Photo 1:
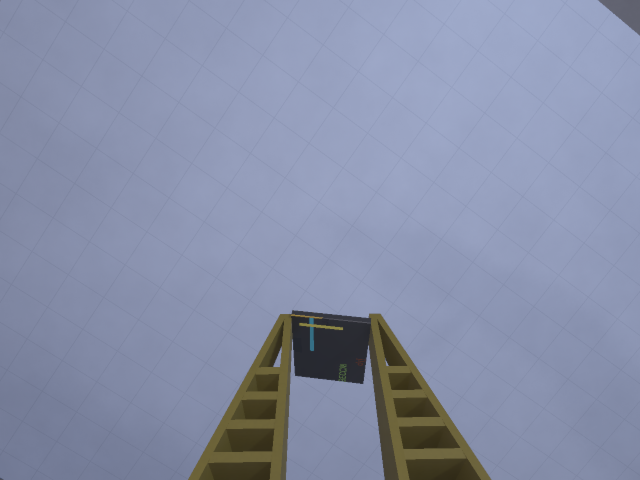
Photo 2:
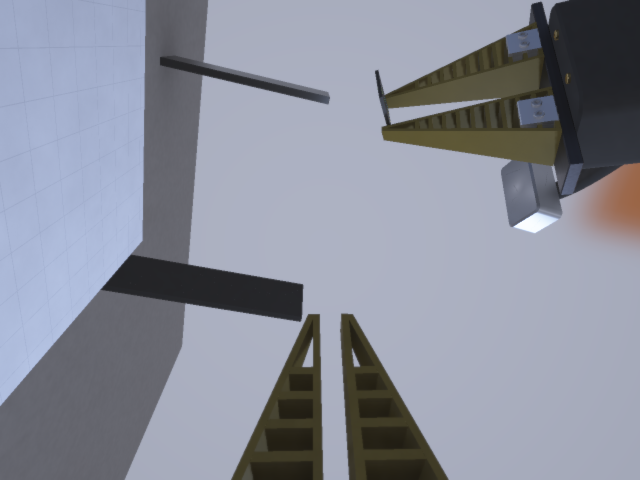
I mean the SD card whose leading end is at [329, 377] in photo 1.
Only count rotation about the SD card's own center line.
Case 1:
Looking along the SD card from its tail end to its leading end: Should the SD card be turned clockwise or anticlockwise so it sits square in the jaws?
Anticlockwise
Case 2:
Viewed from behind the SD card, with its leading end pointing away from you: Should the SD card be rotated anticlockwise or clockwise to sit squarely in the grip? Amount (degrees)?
Anticlockwise, 9°
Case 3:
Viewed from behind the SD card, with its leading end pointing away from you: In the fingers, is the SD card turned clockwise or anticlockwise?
Clockwise
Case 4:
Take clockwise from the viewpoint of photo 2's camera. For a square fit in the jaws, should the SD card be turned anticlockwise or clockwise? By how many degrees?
Clockwise, 9°
